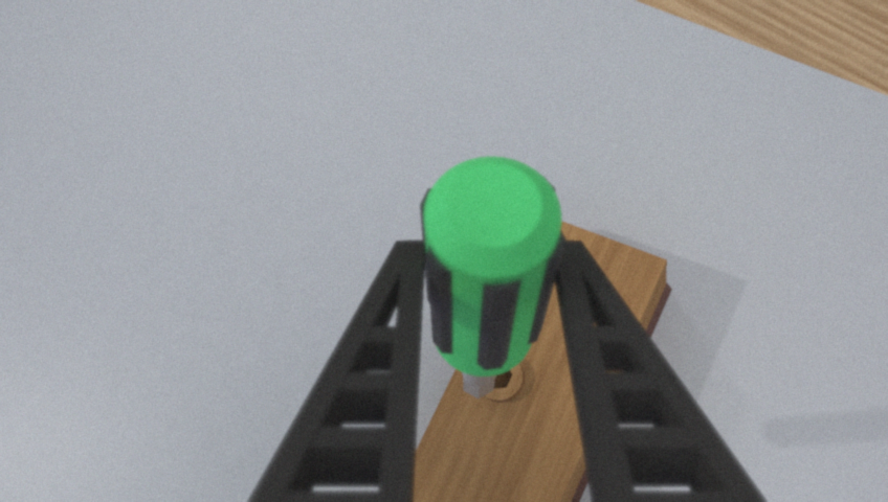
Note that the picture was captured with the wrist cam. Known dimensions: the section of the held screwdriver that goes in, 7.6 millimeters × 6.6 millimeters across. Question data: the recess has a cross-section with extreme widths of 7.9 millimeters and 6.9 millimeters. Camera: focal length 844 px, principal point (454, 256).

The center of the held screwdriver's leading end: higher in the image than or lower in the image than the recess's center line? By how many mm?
11.5 mm lower

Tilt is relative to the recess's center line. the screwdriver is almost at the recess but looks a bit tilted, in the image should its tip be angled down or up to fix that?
its tip should be angled up.

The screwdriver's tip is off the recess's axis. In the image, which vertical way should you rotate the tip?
Up

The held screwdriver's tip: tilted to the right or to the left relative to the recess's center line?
left

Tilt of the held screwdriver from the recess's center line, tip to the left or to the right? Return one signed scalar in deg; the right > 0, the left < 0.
-13.0

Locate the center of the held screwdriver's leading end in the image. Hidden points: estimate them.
(478, 382)

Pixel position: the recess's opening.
(498, 376)

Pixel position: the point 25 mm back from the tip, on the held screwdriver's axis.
(481, 345)

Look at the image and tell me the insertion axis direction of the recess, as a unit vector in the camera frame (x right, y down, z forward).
[0.23, 0.33, 0.92]

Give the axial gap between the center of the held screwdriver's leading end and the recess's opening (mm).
47.6

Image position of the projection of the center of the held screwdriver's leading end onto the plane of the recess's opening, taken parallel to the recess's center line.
(513, 417)
